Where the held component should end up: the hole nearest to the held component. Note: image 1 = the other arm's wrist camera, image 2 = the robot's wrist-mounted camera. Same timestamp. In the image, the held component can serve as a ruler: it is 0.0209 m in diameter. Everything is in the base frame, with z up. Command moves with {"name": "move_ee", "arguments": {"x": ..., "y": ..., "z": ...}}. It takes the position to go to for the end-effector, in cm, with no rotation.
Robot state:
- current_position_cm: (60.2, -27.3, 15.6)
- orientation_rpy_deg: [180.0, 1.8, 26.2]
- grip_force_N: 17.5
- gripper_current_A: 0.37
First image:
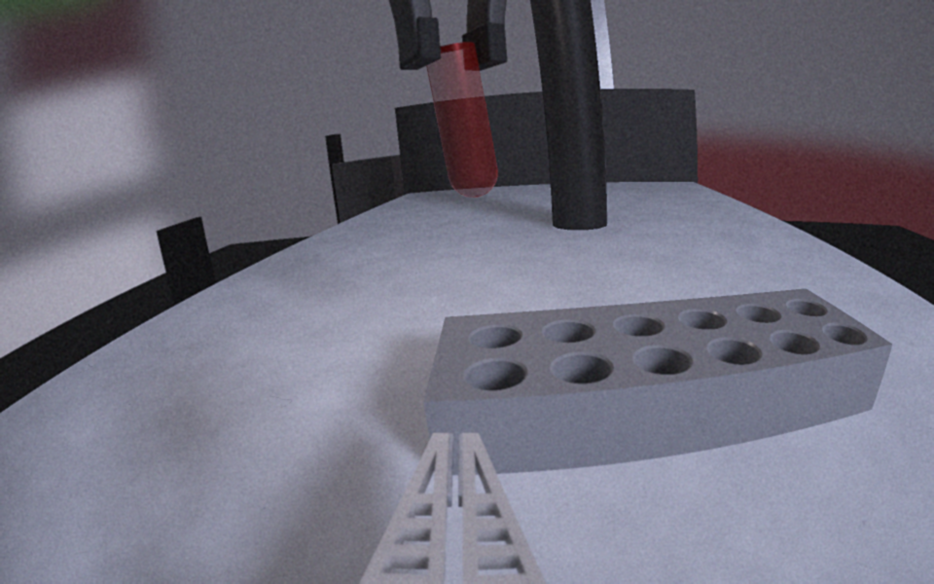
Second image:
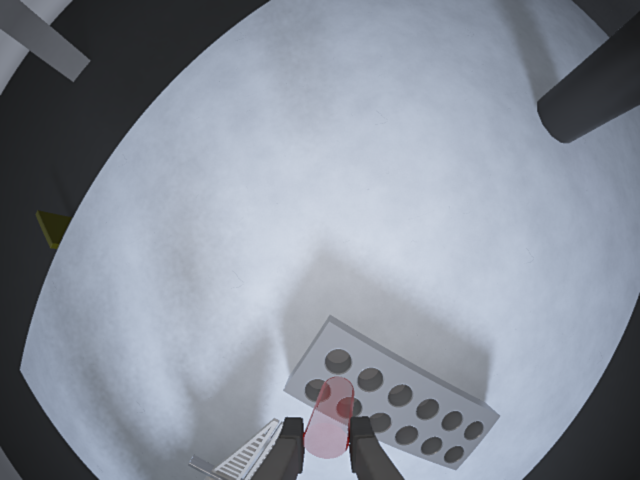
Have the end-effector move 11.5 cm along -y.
{"name": "move_ee", "arguments": {"x": 60.2, "y": -38.8, "z": 15.6}}

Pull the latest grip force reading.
17.5 N
